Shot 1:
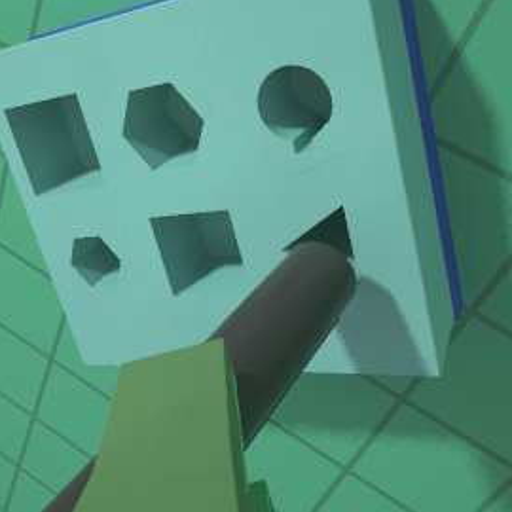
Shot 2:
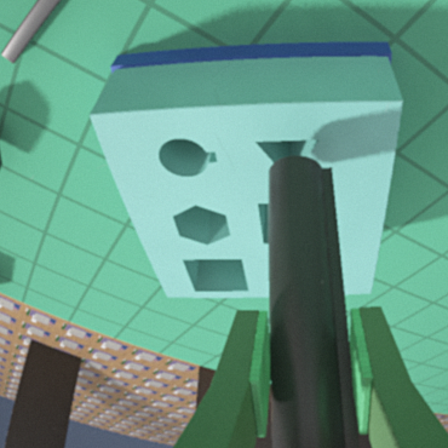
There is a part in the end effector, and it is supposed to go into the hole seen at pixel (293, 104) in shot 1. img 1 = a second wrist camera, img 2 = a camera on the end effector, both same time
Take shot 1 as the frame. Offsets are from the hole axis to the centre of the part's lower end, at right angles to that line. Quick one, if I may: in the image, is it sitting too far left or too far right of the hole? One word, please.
right

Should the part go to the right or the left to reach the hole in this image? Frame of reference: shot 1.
The left

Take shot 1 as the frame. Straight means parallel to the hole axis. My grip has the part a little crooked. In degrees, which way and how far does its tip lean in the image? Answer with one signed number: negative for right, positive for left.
-7°

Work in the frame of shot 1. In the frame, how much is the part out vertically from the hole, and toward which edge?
39.1 mm, toward the bottom edge

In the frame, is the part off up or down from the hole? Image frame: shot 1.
down

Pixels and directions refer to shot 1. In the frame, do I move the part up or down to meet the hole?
up

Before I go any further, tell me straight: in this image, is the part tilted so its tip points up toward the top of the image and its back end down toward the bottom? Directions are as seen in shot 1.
Yes

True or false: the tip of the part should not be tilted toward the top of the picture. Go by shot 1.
True

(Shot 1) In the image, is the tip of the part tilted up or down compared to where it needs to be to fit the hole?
up
